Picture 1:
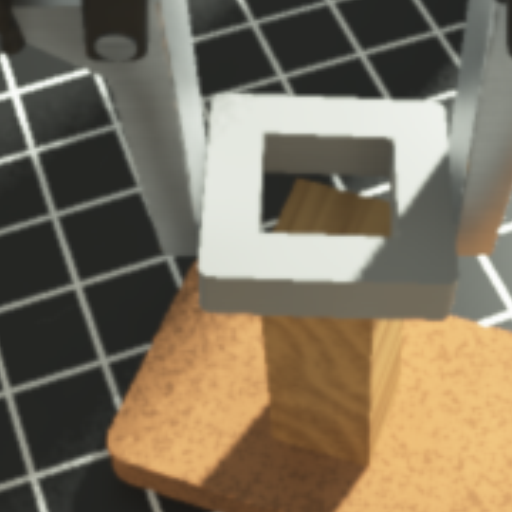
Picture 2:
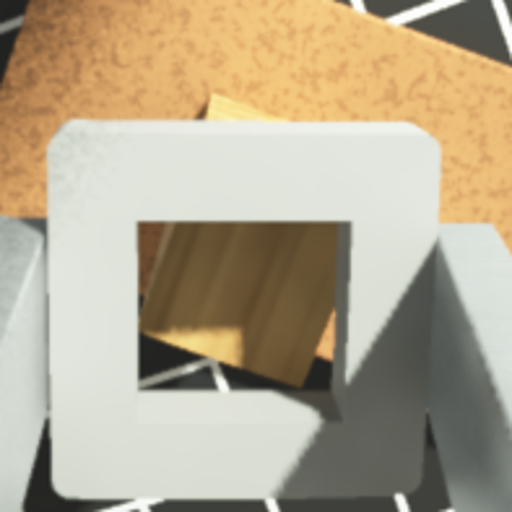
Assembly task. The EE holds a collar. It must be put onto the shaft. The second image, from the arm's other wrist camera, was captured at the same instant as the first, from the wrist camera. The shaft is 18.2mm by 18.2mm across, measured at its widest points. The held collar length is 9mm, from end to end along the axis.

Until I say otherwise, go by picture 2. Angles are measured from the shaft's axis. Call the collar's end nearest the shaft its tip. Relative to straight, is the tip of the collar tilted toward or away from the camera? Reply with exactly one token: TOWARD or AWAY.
AWAY
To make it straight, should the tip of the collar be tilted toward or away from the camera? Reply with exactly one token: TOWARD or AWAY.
TOWARD
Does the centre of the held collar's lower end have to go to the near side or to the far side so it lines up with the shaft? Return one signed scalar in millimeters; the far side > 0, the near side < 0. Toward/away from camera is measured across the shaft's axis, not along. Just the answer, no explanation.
-0.6
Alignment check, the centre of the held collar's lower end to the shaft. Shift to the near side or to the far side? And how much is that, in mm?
0.6 mm to the near side
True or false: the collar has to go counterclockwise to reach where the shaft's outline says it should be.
False.
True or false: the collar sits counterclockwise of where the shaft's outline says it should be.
True.
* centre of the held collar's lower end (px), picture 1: (325, 222)
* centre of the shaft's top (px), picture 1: (334, 236)
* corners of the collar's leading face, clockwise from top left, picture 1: (212, 132), (437, 141), (451, 322), (198, 314)
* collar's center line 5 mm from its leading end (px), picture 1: (327, 200)
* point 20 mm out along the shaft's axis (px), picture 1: (332, 147)
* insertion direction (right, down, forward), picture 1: [0.01, 0.64, 0.77]
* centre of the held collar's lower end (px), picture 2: (237, 299)
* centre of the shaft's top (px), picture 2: (249, 281)
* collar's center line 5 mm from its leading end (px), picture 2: (240, 313)
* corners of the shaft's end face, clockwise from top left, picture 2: (195, 168), (366, 229), (301, 388), (135, 330)
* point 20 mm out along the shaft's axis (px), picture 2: (249, 350)
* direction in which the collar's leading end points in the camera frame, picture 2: [-0.01, -0.09, 1.00]
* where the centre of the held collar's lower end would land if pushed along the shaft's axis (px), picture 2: (237, 286)
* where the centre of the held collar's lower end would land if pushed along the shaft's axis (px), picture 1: (326, 239)
